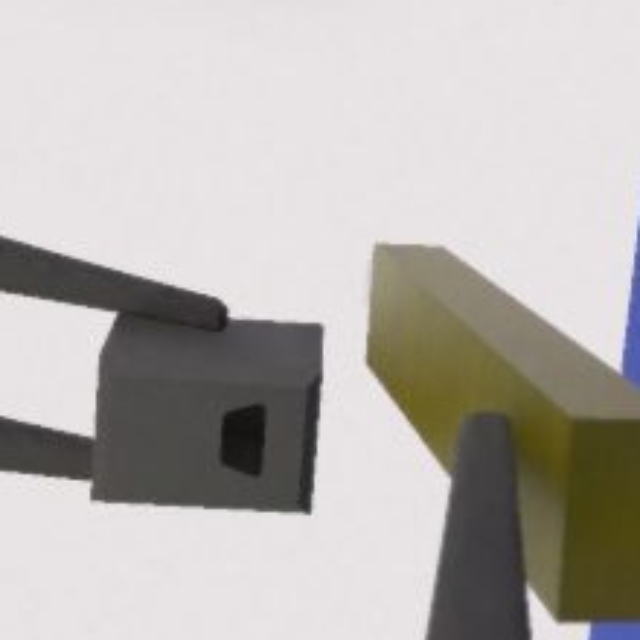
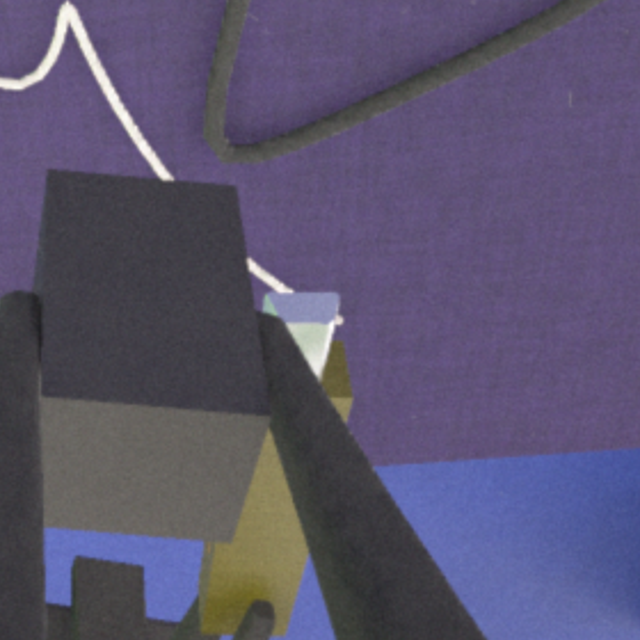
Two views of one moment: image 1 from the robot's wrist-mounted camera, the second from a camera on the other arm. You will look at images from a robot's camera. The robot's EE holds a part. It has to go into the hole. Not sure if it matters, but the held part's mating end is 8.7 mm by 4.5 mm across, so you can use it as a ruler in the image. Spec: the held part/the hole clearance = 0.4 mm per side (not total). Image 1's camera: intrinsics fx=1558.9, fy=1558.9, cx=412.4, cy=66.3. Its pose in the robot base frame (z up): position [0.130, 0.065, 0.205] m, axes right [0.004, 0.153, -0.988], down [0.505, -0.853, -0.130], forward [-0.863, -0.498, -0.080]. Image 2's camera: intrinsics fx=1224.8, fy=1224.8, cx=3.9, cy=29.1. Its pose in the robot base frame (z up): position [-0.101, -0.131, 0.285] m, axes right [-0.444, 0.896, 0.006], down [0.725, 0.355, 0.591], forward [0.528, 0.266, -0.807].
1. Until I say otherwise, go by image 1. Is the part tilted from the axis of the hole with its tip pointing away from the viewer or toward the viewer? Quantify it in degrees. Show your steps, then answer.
Tip at (383, 283)
50 mm back along its center line: (484, 384)
If it were straight, that would be at (403, 442)
The difference has a component of 56.7 px toward the viewer
At about 10.82 px/mm, that's 56.7 / 10.82 = 5.2 mm
Its tail end leans asin(5.2 / 50) = 6° that way, so its tip points away from the viewer
So: Away, 6 degrees
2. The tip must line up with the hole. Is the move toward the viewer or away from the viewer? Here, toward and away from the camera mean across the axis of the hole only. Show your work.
Image 1: tip at (383, 283), hole at (242, 439)
Image 2: tip at (304, 307), hole at (123, 382)
Let g be the gap along the axis, d the offset away from image 1's camera, and s the offset to the right in image 1
s ≈ 16.5 mm
In image 1 it looks -20.0 mm out along the axis: 0.37 g + 0.92 d - 0.1 s = -20.0
In image 2 it looks -12.9 mm out along the axis: 0.63 g + 0.11 d - 0.77 s = -12.9
Solving: g = 3.4 mm, d = -21.3 mm
So: Away
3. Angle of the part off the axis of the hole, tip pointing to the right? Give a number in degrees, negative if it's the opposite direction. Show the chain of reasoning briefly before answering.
Tip at (383, 283)
50 mm back along its center line: (484, 384)
If it were straight, that would be at (403, 442)
The difference has a component of 79.3 px to the right
At about 11.25 px/mm, that's 79.3 / 11.25 = 7.0 mm
Its tail end leans asin(7.0 / 50) = 8° that way, so its tip points to the left
So: -8
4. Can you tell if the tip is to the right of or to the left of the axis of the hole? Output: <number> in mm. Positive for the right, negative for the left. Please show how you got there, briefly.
Tip at (383, 283), hole at (242, 439)
Gap along the axis ≈ 3.3 mm
Pushed straight in, it lands at (382, 276)
Its miss has a component of 134.6 px to the right
Scale that way ≈ 8.15 px/mm
Offset = 134.6 / 8.15 = 16.5 mm
So: 16.5
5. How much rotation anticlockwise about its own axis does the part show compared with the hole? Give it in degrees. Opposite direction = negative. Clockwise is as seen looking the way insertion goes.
0
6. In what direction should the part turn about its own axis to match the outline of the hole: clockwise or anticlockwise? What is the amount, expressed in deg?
0 degrees
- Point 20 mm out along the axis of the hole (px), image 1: (233, 508)
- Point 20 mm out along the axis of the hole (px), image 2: (100, 495)
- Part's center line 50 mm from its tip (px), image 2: (262, 506)
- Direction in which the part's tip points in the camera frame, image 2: [-0.05, -0.73, -0.69]
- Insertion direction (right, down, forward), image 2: [0.07, -0.81, -0.58]
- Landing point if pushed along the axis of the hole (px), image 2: (311, 288)
